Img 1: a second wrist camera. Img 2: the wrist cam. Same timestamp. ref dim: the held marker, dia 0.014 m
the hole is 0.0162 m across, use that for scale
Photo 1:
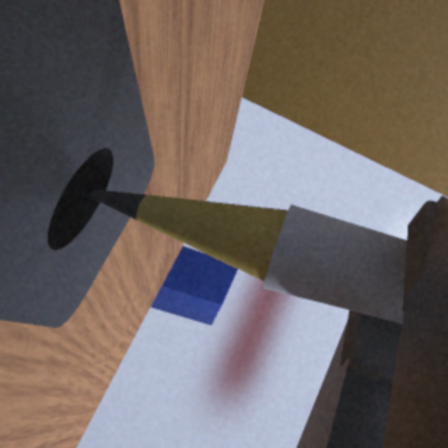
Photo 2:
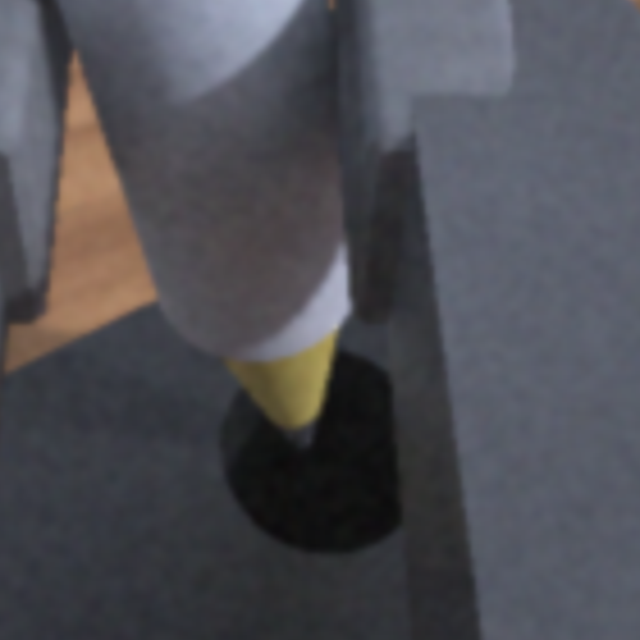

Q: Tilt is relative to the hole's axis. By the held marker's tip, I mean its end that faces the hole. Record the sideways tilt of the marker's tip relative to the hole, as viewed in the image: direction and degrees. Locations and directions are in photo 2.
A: Right, 8°
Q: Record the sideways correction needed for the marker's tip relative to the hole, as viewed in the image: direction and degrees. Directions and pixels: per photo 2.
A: Left, 8°
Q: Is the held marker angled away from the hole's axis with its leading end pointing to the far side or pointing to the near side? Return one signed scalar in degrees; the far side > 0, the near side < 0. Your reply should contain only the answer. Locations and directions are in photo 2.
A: 1
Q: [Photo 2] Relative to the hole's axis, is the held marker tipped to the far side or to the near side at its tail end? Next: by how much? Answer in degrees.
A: near side, 1°
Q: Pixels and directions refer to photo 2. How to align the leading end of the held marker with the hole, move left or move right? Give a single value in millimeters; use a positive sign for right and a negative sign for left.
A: 1.8
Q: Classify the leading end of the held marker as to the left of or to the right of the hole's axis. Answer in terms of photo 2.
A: left
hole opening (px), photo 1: [83, 198]
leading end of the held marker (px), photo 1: [93, 194]
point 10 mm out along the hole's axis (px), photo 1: [156, 225]
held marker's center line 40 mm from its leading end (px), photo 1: [360, 269]
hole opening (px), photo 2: [324, 445]
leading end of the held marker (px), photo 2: [301, 438]
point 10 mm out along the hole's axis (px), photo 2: [330, 383]
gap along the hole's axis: 1.3 mm
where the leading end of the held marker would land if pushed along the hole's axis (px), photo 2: [300, 446]
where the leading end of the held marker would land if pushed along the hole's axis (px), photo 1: [83, 190]
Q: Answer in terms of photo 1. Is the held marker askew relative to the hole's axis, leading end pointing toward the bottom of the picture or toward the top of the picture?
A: down
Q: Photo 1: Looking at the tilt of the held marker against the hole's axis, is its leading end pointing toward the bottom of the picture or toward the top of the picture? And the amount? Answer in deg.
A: down, 5°
